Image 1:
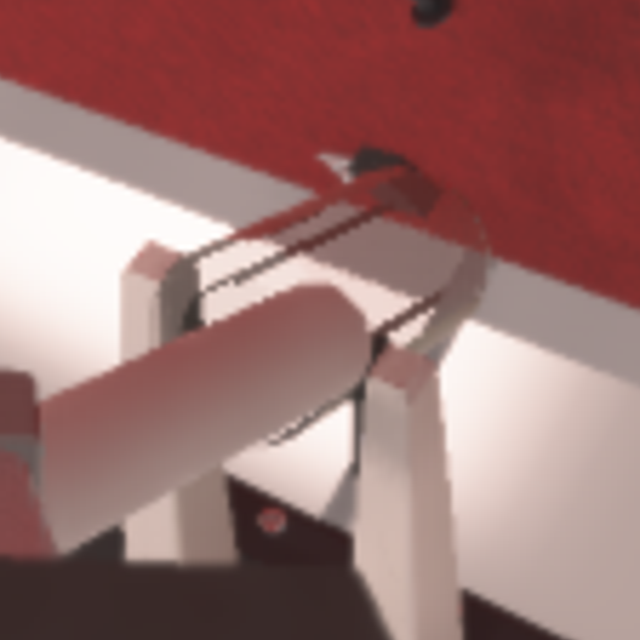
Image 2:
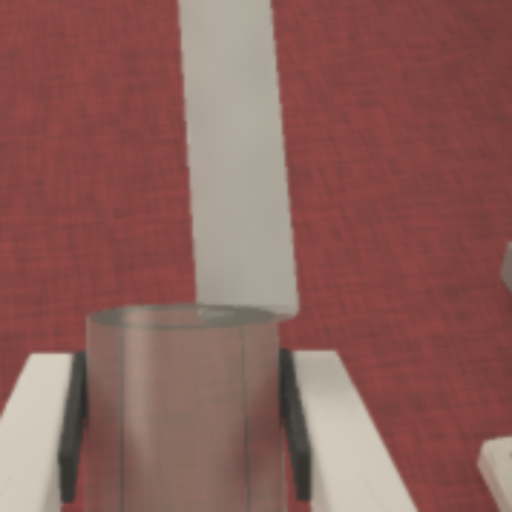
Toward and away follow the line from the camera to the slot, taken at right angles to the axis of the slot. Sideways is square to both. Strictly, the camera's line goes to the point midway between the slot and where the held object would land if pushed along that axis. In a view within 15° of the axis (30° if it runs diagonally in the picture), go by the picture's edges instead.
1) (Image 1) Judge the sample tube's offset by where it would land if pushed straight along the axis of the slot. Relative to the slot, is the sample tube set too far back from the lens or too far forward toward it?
Too far forward toward the lens, 10 mm.

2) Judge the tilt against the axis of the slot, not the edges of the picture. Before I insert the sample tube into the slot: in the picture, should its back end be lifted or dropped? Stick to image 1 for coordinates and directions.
Dropped

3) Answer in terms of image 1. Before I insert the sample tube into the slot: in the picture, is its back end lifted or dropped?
Lifted
